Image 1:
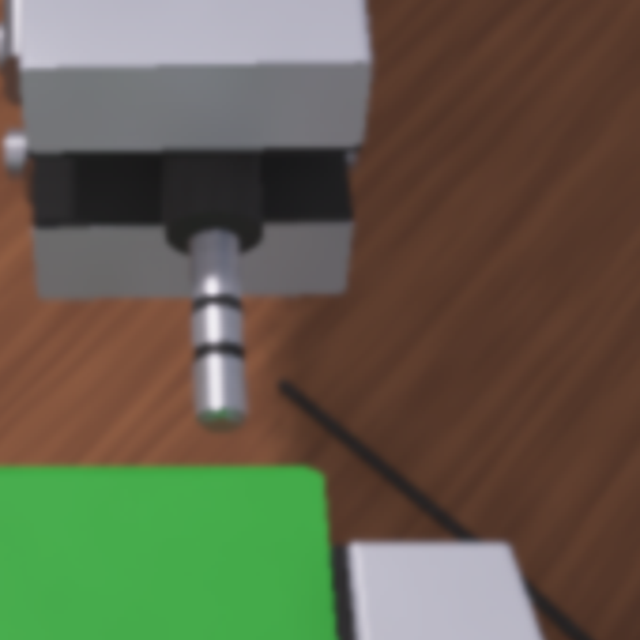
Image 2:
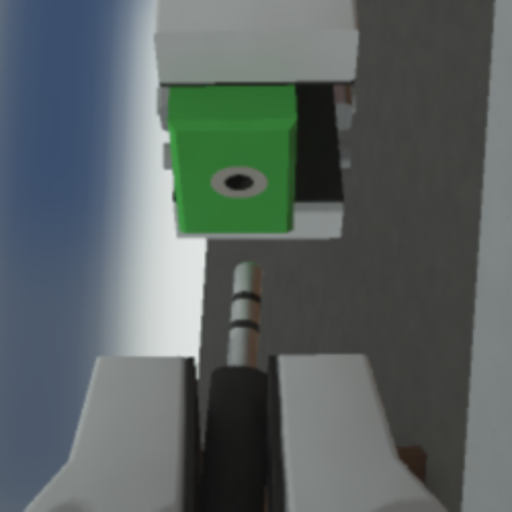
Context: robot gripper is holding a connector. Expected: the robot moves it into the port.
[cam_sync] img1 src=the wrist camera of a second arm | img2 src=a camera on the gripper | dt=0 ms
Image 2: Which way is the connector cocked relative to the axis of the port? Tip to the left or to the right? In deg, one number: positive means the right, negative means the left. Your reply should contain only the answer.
5

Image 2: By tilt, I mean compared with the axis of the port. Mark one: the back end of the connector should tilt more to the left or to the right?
right

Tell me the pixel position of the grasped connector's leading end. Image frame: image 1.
(221, 425)

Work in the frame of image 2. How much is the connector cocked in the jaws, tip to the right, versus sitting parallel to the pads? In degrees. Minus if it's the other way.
6

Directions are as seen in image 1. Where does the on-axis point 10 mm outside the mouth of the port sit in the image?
(103, 378)

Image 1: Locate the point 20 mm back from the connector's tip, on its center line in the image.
(211, 161)

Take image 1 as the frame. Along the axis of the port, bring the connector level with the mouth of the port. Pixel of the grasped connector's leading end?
(226, 529)

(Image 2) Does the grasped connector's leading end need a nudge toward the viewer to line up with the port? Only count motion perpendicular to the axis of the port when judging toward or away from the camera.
Yes

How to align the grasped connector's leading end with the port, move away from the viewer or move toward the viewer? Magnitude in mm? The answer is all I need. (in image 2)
Toward, 7.9 mm

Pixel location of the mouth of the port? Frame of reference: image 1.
(102, 522)

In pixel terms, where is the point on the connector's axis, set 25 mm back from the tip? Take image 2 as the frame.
(233, 480)

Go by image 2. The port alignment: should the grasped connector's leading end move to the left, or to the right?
Left

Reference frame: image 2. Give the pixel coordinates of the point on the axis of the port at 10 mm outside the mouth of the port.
(239, 255)

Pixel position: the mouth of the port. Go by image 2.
(239, 182)

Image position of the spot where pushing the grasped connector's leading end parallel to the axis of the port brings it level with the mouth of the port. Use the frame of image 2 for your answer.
(248, 215)

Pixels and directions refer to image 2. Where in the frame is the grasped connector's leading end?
(249, 266)

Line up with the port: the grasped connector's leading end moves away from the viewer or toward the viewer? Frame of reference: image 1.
Toward

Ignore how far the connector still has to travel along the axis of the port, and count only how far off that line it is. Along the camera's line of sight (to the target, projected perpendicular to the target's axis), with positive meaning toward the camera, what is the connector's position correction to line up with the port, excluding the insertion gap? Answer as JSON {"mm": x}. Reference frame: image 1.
{"mm": 1.3}
